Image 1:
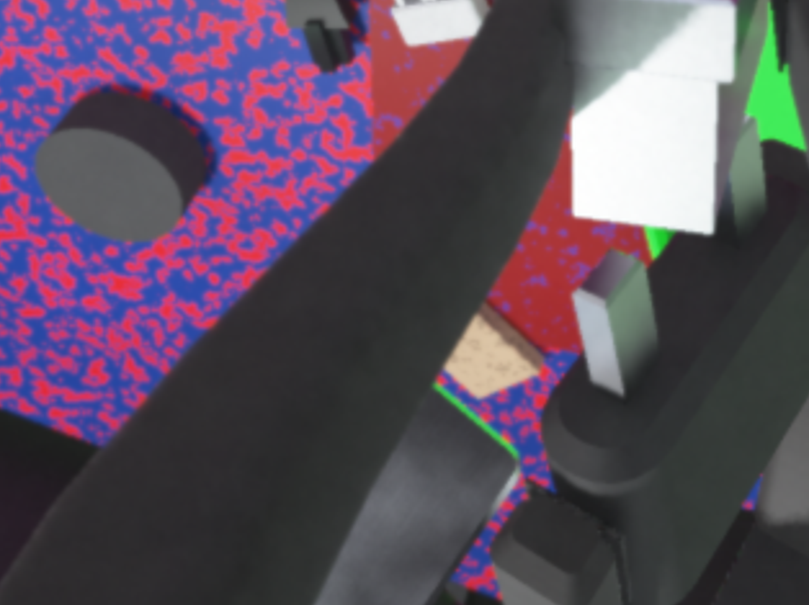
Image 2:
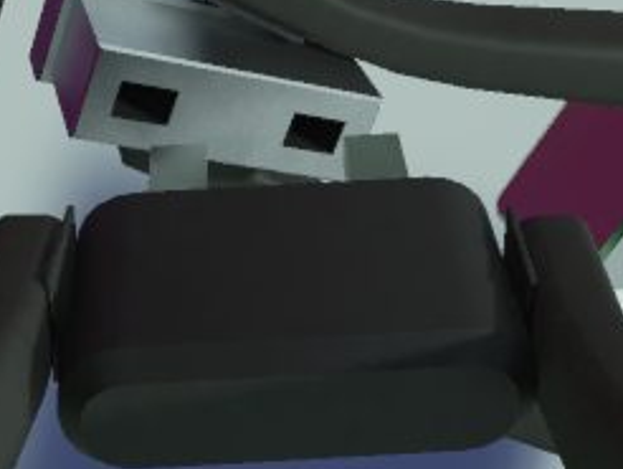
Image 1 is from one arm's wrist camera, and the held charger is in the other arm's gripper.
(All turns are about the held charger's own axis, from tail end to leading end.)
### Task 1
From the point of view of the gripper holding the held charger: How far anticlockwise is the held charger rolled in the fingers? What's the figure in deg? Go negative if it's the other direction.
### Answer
+1

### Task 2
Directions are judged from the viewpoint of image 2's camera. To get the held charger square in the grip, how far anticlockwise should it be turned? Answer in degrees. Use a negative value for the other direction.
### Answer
-1
